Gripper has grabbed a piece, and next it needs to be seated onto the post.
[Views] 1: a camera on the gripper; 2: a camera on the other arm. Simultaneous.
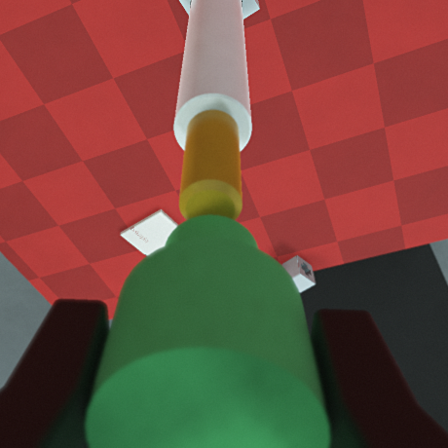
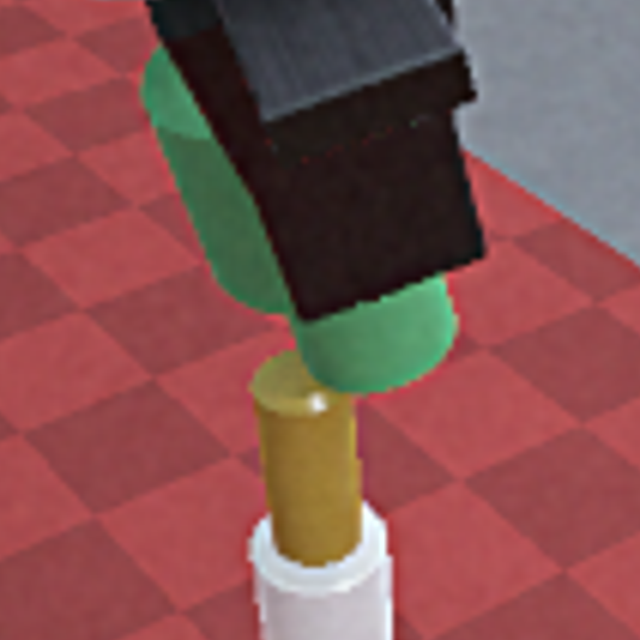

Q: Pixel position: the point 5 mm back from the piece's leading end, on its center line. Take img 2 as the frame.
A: (370, 313)

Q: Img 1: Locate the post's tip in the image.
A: (210, 209)

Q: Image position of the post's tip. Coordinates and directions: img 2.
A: (300, 373)

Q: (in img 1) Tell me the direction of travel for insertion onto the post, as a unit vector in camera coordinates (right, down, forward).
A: [0.06, -0.64, 0.77]

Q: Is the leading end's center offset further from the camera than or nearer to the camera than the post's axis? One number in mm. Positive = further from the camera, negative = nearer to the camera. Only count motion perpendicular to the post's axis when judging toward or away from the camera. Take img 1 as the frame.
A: 11.5

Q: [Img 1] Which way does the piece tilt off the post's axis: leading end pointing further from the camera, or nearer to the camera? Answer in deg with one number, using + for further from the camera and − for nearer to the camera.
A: 12

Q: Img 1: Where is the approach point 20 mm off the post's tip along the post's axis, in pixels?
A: (208, 276)

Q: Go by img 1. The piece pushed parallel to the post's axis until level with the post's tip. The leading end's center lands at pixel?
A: (211, 248)

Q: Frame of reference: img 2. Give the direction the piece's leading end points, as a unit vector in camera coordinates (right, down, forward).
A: [0.22, 0.58, 0.78]

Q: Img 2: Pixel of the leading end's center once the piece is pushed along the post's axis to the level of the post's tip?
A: (380, 354)

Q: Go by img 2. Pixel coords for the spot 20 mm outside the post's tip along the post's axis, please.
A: (288, 257)

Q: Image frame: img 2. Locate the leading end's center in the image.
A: (379, 339)

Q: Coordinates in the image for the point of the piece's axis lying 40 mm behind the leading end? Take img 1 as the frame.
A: (207, 390)

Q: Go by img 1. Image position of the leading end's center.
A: (210, 256)
